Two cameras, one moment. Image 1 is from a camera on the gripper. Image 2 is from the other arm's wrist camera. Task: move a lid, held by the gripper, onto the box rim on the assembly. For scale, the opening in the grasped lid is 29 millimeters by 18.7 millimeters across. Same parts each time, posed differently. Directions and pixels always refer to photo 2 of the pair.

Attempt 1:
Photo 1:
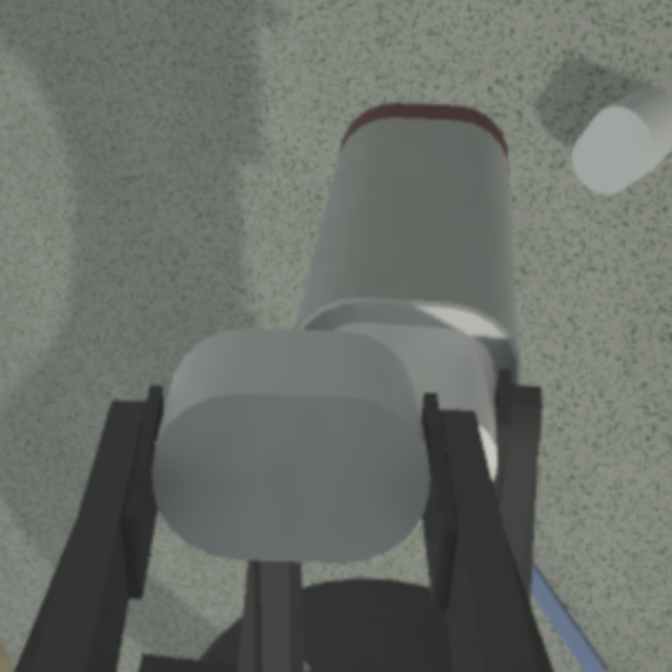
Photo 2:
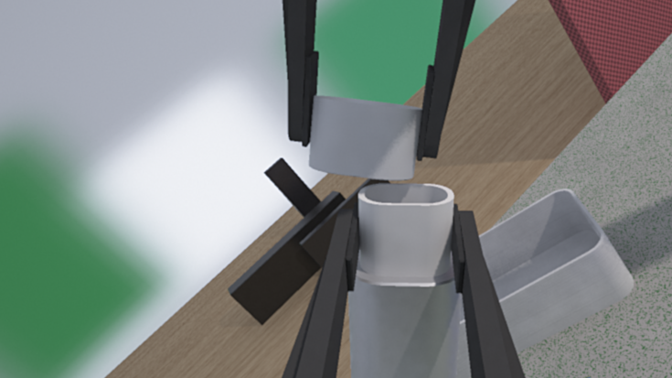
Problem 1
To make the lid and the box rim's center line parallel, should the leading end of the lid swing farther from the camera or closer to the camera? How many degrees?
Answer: farther, 8°

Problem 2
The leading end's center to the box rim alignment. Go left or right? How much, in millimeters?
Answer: right, 13.2 mm

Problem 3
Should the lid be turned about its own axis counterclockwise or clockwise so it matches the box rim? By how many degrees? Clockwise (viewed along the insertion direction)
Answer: 0°

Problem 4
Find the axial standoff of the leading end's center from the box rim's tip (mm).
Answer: 3.7 mm

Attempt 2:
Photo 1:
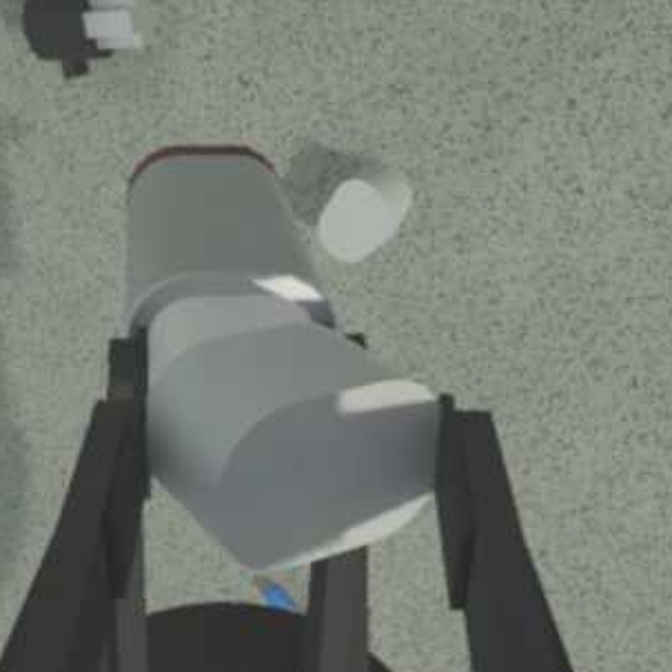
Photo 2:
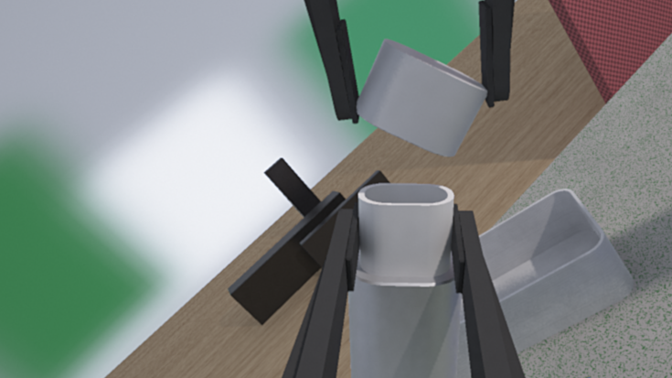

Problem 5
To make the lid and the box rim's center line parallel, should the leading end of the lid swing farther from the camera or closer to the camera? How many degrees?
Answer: closer, 1°

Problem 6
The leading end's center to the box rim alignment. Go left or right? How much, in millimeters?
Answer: right, 0.5 mm

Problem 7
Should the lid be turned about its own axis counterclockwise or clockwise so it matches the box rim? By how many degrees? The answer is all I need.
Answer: 0°

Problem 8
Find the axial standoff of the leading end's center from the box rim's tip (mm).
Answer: 16.8 mm

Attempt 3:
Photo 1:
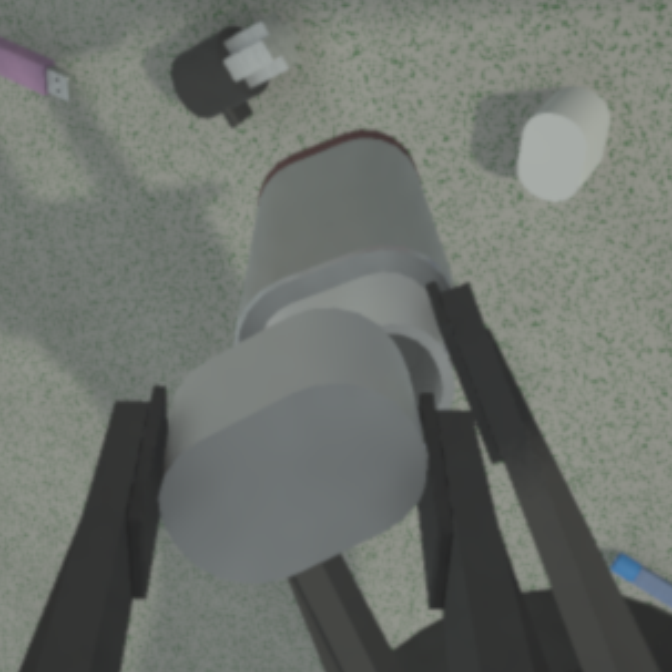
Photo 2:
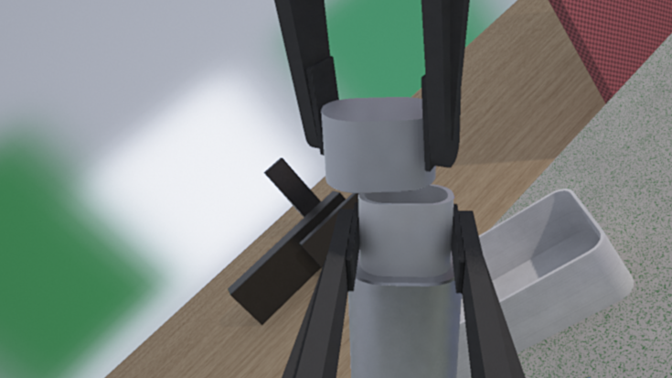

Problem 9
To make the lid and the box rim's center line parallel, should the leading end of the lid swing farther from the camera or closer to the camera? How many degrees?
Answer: closer, 6°

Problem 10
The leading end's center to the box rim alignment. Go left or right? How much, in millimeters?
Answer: right, 7.4 mm

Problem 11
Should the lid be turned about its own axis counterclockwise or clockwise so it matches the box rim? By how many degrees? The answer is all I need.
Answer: clockwise, 8°

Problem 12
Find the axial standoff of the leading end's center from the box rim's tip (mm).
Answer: 3.8 mm

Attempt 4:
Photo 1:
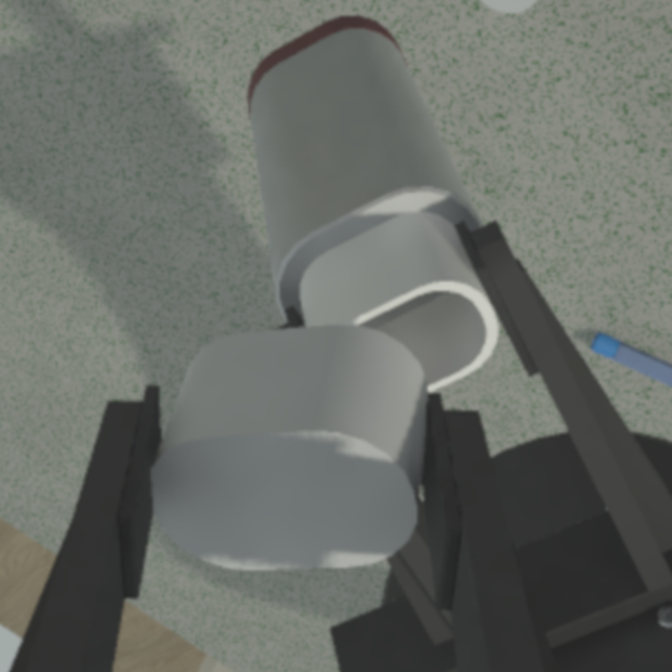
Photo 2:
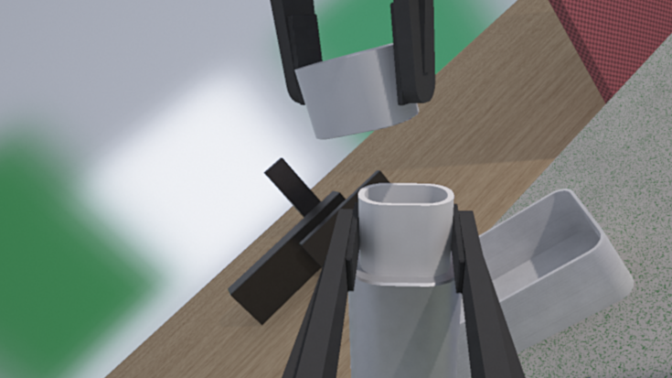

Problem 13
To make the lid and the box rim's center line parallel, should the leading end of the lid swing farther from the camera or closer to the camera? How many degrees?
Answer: farther, 3°

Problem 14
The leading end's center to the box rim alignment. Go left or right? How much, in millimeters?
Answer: right, 11.4 mm

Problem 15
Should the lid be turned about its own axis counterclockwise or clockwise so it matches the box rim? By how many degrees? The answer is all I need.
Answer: counterclockwise, 15°

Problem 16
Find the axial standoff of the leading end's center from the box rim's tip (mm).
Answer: 17.3 mm

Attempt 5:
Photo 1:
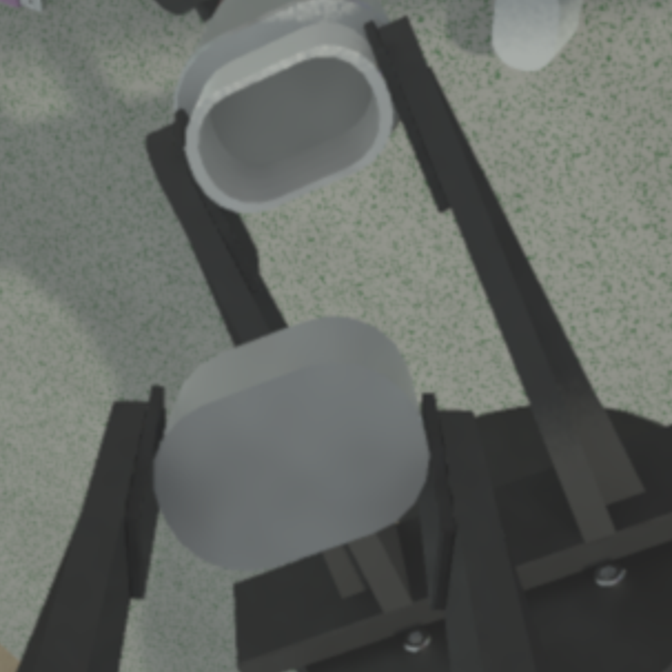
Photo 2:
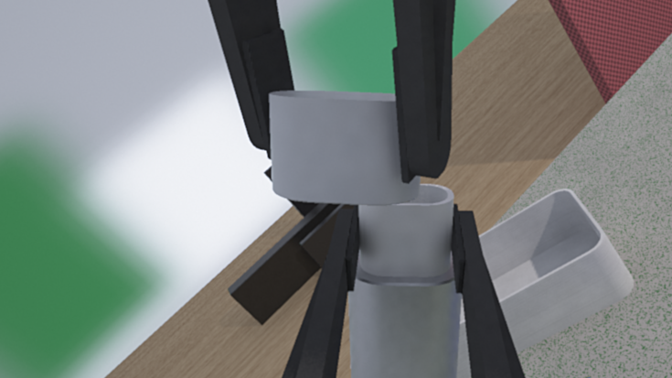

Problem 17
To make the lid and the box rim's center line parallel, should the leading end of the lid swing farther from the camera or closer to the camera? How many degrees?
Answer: farther, 6°

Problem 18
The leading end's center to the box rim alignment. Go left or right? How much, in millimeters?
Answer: right, 14.7 mm

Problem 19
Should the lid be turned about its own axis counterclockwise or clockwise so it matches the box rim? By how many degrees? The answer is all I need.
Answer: counterclockwise, 2°

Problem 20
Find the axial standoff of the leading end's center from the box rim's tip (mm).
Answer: 12.8 mm
